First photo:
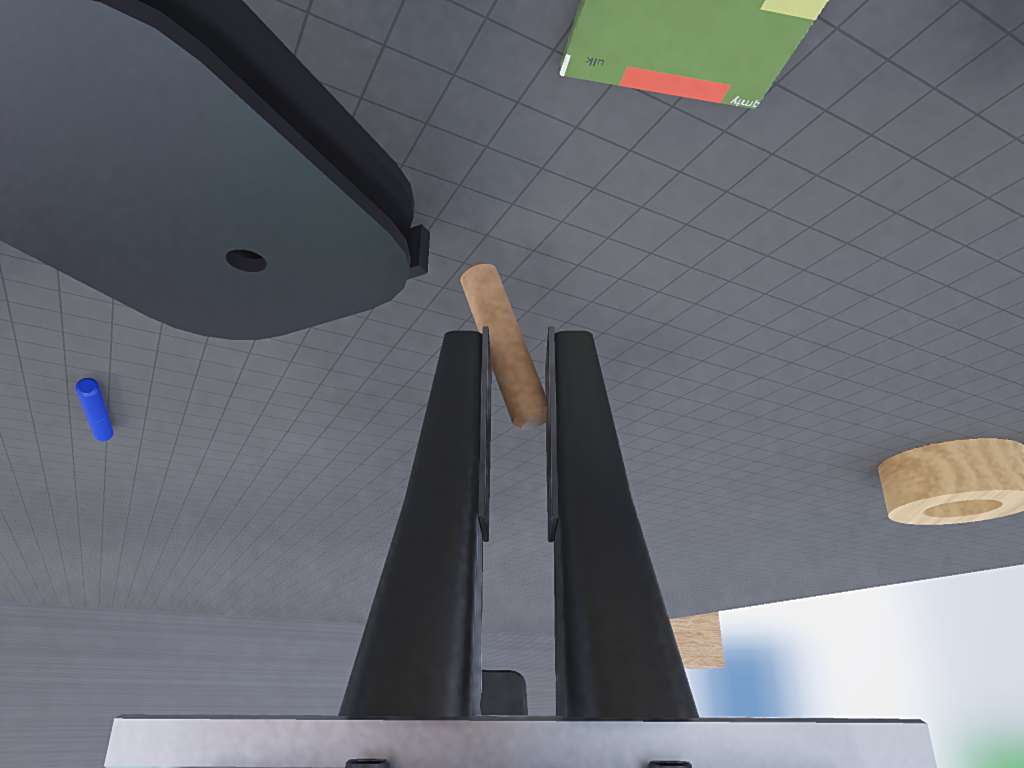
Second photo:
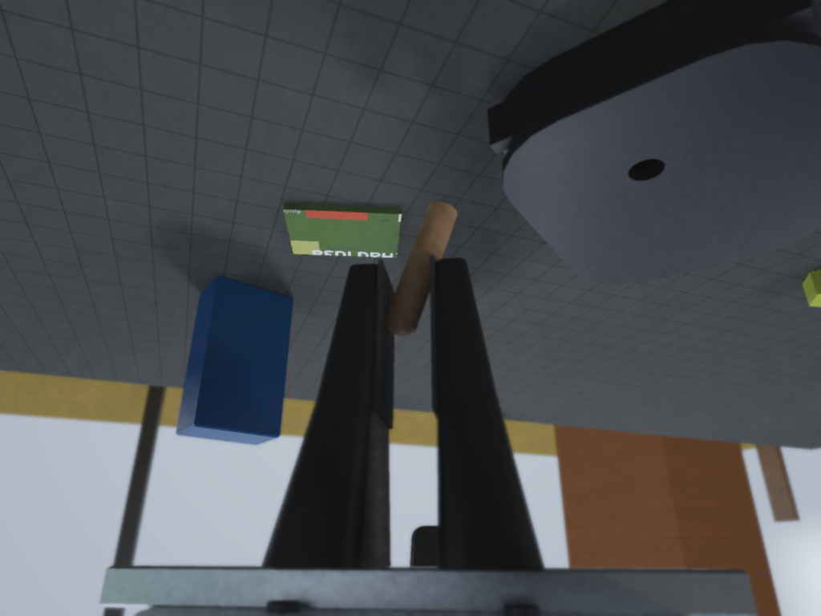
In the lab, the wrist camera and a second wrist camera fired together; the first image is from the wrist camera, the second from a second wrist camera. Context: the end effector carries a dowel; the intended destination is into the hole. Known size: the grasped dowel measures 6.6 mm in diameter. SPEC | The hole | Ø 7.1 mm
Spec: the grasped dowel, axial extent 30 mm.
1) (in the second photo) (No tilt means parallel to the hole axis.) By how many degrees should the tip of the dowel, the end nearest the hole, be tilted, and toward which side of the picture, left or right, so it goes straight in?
19° to the left
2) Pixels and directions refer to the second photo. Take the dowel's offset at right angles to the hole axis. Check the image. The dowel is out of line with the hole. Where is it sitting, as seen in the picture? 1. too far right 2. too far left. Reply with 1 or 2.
2
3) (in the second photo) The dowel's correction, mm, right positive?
41.4 mm
